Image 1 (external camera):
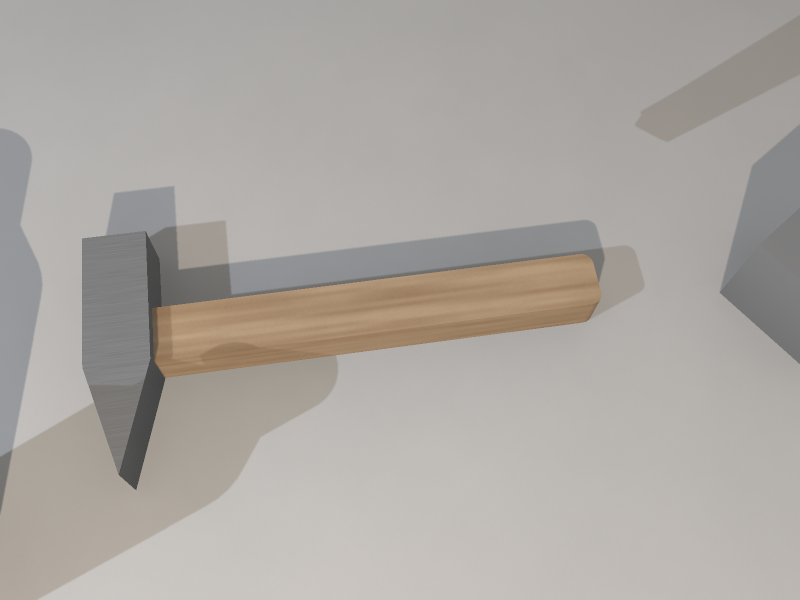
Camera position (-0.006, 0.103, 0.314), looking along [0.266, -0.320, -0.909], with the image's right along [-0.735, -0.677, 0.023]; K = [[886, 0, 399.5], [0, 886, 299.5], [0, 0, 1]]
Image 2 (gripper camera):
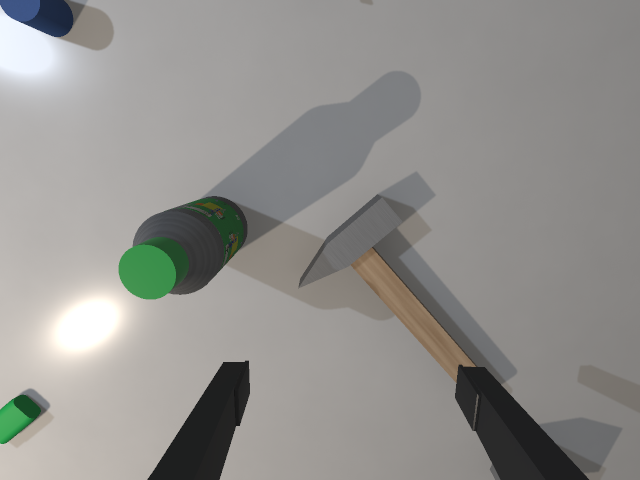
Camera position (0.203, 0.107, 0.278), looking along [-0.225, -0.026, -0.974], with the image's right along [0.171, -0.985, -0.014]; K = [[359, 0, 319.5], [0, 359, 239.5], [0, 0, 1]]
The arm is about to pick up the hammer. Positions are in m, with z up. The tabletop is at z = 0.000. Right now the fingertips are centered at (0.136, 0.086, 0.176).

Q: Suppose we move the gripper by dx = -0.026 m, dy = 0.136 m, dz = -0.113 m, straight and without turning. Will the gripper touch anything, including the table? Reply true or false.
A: true

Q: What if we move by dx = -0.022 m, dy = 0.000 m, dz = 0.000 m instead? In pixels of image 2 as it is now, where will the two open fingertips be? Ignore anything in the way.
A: (241, 434) and (439, 439)

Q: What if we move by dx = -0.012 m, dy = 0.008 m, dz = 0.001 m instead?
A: (219, 407) and (424, 412)

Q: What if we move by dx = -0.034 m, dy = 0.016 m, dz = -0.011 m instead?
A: (200, 431) and (378, 435)

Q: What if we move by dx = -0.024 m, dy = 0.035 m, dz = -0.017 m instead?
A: (159, 389) and (333, 393)
